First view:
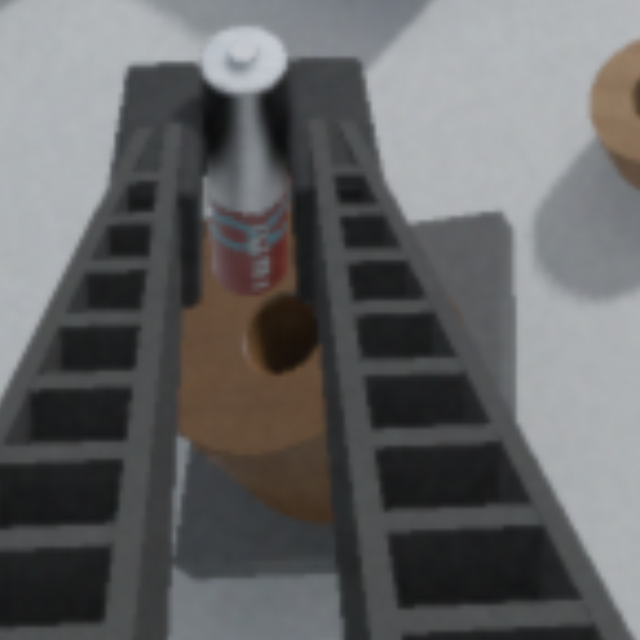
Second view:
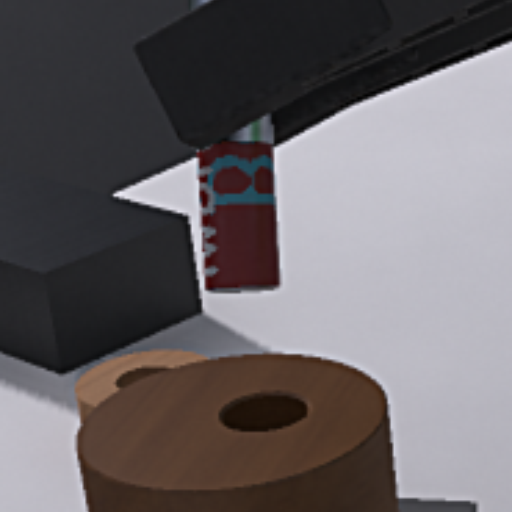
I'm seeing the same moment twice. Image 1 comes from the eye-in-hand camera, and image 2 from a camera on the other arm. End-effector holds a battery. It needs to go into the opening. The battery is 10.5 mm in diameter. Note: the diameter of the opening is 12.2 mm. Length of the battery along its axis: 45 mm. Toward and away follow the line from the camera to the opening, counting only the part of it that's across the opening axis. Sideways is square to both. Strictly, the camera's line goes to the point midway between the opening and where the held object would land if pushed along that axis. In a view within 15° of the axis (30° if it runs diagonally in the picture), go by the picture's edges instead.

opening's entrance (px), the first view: (282, 332)
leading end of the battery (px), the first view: (250, 263)
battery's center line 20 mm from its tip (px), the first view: (247, 178)
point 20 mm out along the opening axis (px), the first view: (221, 269)
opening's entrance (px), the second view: (265, 411)
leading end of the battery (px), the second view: (243, 290)
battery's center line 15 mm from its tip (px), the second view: (237, 181)
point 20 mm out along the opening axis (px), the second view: (247, 278)
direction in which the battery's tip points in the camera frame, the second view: [0.06, 1.00, 0.00]
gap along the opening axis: 17 mm
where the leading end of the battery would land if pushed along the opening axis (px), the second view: (258, 402)
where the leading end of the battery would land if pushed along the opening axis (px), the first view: (300, 317)
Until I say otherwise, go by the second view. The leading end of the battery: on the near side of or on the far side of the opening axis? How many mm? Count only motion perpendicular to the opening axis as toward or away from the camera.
far side, 3 mm
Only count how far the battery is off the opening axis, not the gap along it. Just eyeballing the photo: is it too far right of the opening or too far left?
It's too far left.
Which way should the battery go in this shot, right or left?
It should go right.
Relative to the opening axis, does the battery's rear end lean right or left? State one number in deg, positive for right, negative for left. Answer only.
4
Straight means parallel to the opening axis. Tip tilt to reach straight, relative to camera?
25° away from the camera.
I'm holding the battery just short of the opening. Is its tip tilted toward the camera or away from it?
Toward the camera.
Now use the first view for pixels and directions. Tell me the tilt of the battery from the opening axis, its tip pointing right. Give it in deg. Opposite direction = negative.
-21
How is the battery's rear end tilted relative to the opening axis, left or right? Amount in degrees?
right, 21 deg
